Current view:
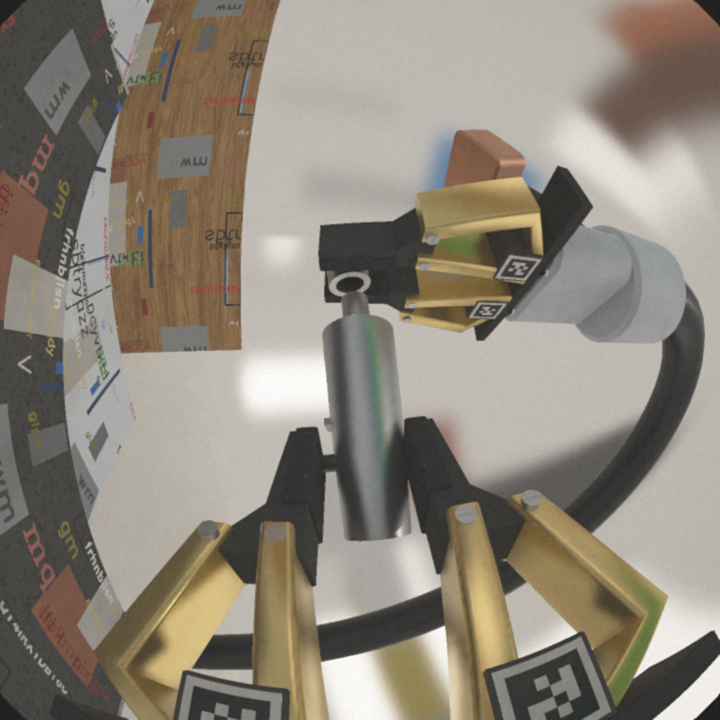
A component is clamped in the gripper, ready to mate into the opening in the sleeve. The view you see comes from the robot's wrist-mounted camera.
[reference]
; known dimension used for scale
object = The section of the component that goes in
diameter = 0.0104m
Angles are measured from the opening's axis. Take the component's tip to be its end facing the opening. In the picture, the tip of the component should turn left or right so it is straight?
left
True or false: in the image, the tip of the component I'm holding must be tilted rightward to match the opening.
False
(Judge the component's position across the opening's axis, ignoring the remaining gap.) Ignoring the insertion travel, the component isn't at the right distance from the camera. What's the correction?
Move it farther from the camera.
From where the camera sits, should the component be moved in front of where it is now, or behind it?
behind
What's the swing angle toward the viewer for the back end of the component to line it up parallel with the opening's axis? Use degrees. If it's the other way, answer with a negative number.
-6.0
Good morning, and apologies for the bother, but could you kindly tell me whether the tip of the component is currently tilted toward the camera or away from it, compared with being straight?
Away
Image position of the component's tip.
(354, 299)
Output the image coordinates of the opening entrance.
(350, 284)
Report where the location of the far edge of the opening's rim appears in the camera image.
(351, 291)
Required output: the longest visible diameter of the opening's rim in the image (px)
26 px
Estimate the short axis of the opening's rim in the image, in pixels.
15 px
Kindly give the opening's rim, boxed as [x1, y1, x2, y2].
[337, 277, 362, 292]
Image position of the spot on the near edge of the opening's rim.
(348, 277)
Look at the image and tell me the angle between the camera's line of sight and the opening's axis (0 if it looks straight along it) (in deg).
55.5 deg
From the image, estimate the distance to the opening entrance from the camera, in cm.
12.6 cm
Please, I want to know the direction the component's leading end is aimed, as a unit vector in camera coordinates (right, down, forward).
[-0.09, -0.89, 0.44]
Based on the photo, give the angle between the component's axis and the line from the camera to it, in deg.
52.4 deg
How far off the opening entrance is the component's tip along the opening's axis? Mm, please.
8.5 mm
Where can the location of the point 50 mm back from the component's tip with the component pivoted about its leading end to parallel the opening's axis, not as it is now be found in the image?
(379, 427)
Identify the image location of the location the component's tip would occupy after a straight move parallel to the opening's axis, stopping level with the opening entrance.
(350, 281)
